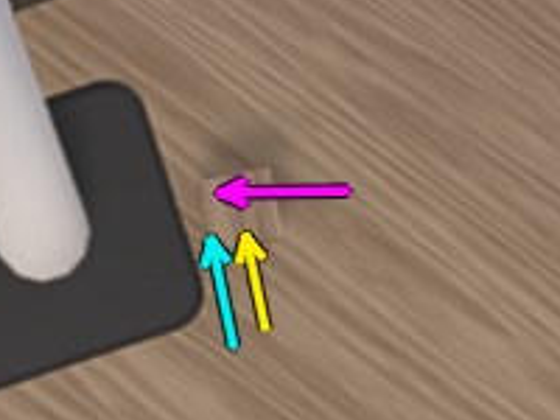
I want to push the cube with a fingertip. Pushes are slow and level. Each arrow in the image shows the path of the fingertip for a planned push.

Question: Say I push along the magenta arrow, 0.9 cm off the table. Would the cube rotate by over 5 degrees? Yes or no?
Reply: Yes
